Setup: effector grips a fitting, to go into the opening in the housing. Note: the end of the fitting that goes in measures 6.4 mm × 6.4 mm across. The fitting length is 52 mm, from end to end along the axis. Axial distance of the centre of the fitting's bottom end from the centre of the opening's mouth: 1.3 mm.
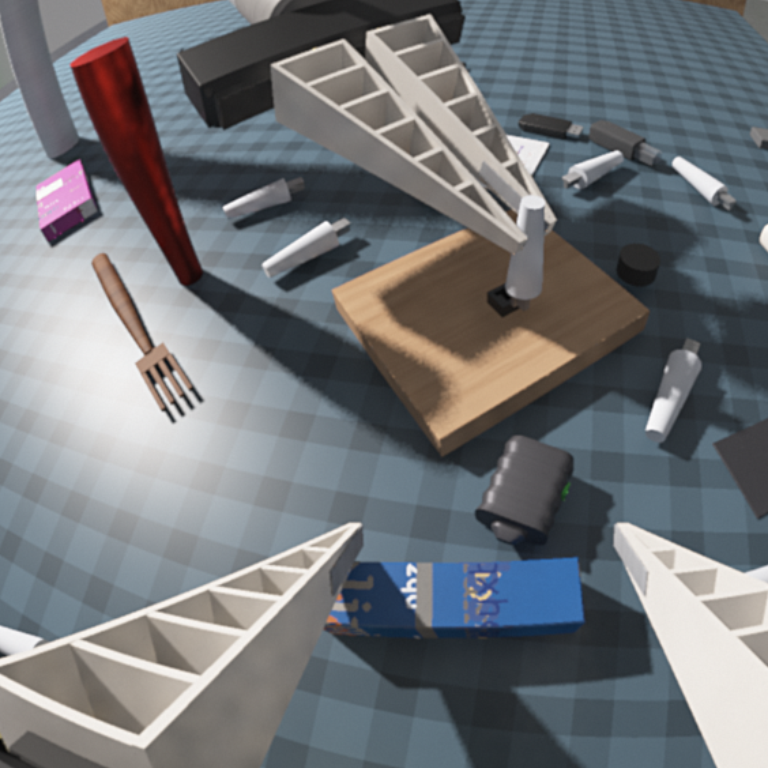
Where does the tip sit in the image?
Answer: (521, 305)
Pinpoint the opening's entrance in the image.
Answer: (505, 294)
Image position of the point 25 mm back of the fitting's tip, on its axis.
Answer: (526, 260)
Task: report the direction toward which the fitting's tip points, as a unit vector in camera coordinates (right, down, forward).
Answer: [-0.04, 0.67, 0.75]
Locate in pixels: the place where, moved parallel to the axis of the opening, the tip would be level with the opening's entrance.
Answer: (521, 308)
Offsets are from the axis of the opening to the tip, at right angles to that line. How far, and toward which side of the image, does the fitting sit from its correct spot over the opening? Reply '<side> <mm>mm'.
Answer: right 7.2mm
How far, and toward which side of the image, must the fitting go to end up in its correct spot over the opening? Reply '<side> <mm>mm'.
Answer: left 7.2mm
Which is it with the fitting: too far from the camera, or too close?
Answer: Too close to the camera, 7.6 mm.
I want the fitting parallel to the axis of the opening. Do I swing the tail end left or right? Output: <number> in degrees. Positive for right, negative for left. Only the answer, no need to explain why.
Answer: -2
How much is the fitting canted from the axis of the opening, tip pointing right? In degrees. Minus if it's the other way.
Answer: -2
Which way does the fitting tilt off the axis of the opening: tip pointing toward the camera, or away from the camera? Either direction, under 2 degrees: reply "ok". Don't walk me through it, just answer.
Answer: ok
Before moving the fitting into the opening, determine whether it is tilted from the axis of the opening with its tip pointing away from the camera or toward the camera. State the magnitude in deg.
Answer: 1 degree toward
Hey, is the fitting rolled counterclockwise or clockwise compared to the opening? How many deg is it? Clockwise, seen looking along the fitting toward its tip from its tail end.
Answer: Hard to tell from this view: probably between 16 degrees clockwise and 15 degrees counterclockwise. A closer look or another angle would help.
